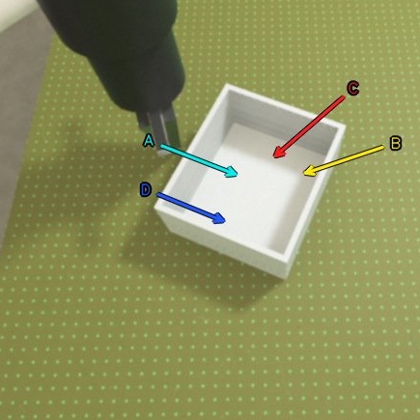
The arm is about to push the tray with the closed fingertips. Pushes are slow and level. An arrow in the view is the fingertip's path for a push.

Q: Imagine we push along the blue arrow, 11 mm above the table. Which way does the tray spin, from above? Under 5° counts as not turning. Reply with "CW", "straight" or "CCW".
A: CCW
